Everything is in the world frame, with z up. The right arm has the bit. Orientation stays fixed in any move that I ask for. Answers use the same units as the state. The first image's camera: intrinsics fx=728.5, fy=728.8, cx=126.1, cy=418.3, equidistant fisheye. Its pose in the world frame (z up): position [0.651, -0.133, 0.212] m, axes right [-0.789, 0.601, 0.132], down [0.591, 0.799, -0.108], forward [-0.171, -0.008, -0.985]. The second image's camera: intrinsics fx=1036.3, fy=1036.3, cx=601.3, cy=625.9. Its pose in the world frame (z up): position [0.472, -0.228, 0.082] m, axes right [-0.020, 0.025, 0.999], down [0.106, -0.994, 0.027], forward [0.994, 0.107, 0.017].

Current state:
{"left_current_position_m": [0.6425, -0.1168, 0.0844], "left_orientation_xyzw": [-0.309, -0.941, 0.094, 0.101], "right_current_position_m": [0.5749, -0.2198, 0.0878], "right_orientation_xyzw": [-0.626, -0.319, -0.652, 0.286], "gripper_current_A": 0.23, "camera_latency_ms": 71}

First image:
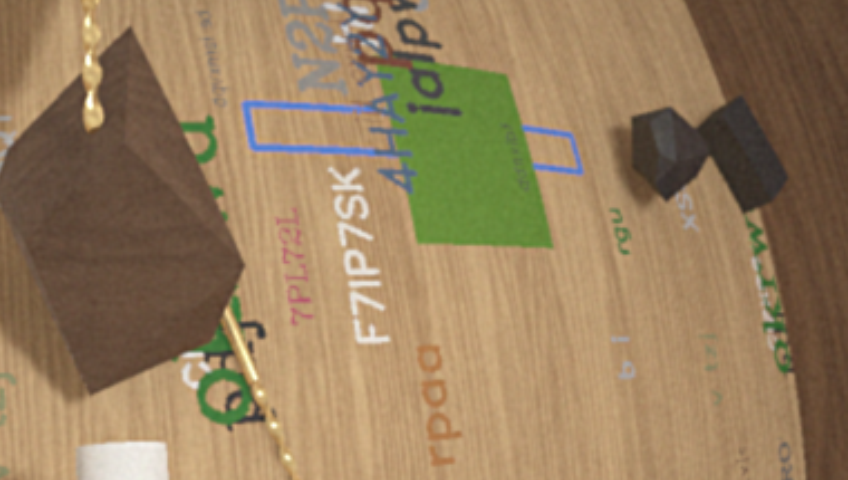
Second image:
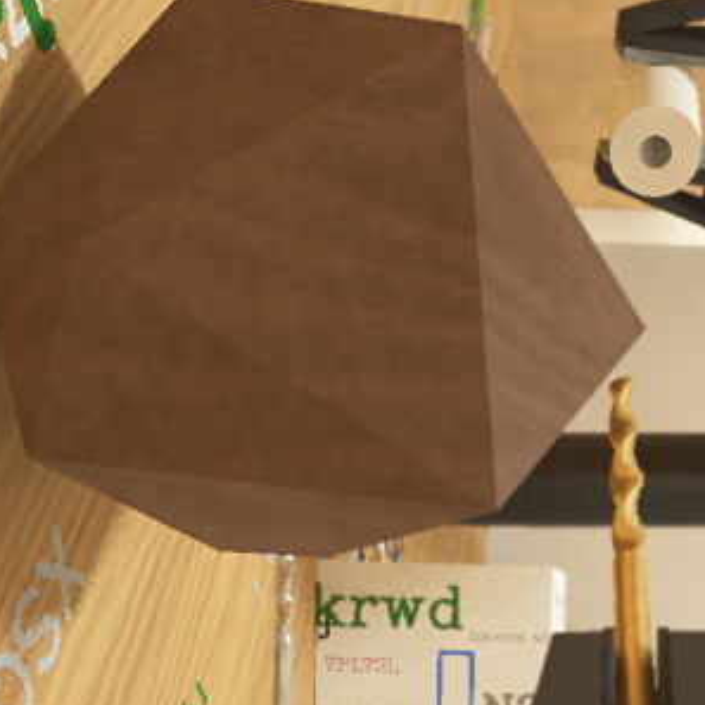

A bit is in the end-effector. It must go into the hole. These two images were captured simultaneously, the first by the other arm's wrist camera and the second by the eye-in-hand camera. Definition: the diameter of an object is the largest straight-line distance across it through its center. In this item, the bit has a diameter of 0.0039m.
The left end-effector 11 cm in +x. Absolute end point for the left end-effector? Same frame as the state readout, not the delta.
[0.7525, -0.1168, 0.0844]
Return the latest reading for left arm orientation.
[-0.309, -0.941, 0.094, 0.101]
